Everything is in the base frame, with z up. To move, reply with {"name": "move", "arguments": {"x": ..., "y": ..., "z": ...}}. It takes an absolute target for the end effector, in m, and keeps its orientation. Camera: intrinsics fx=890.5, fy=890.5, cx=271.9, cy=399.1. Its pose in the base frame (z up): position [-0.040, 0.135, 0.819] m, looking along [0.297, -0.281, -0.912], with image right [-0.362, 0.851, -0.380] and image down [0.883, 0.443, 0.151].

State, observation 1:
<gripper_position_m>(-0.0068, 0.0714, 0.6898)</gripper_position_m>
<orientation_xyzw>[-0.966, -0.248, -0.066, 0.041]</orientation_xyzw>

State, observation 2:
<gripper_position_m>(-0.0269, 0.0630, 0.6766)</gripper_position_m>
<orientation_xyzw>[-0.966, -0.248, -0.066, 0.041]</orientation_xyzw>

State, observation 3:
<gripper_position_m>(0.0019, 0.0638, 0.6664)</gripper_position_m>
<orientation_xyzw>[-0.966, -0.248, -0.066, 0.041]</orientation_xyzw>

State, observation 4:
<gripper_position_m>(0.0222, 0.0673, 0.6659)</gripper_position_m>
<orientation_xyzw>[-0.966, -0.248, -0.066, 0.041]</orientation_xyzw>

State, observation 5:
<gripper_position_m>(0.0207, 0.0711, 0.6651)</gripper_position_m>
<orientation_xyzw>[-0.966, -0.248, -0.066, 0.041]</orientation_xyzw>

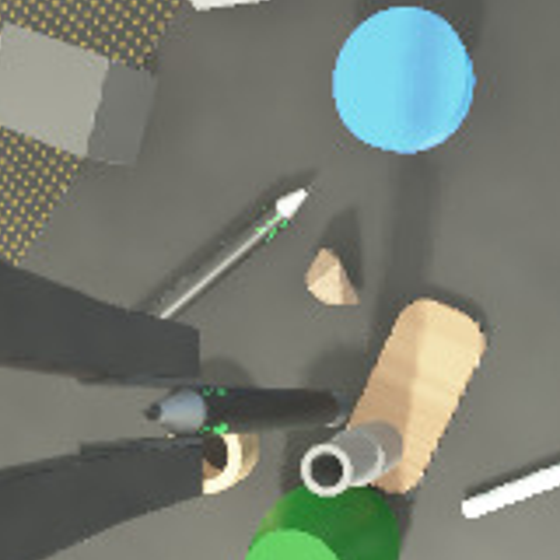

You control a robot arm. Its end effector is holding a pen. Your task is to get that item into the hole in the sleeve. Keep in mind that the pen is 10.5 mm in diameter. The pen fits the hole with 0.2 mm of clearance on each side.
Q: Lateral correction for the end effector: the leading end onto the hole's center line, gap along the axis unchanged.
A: {"name": "move", "arguments": {"x": 0.0404, "y": 0.0750, "z": 0.6673}}
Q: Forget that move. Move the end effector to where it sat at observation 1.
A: {"name": "move", "arguments": {"x": -0.0068, "y": 0.0714, "z": 0.6898}}
